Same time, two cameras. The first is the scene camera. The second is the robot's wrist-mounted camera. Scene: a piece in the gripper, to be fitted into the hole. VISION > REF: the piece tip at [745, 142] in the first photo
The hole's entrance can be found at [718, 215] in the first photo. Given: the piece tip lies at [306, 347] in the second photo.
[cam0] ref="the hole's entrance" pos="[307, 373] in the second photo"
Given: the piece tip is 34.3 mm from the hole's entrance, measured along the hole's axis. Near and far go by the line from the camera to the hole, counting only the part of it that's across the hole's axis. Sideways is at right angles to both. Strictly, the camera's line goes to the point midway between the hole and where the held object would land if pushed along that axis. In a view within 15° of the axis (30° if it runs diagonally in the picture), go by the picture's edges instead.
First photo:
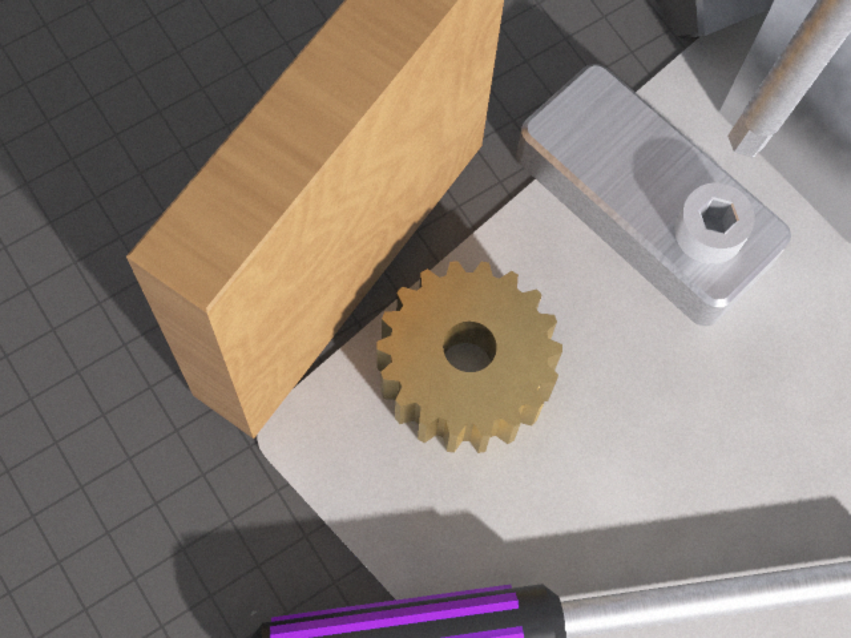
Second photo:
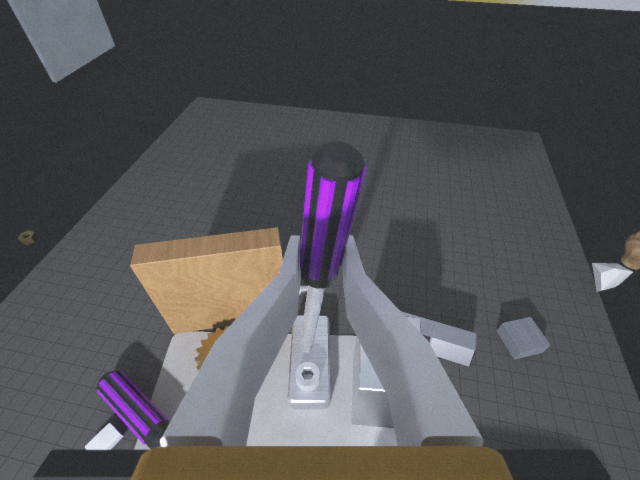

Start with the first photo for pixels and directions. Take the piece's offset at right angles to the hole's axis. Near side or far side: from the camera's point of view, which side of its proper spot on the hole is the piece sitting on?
Far side
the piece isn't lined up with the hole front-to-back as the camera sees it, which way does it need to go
forward, toward the camera
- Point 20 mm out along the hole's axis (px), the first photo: [739, 179]
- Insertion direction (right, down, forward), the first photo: [-0.03, 0.33, 0.94]
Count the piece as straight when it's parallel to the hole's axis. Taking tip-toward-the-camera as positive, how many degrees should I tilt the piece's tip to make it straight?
-5 degrees
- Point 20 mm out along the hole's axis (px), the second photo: [306, 361]
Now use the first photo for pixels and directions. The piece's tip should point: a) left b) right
b
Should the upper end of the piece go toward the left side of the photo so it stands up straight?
Yes
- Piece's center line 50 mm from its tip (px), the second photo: [312, 308]
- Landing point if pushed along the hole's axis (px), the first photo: [708, 207]
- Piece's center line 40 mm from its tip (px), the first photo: [818, 37]
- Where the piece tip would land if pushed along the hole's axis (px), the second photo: [307, 369]
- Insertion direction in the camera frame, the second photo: [0.00, 0.68, 0.74]
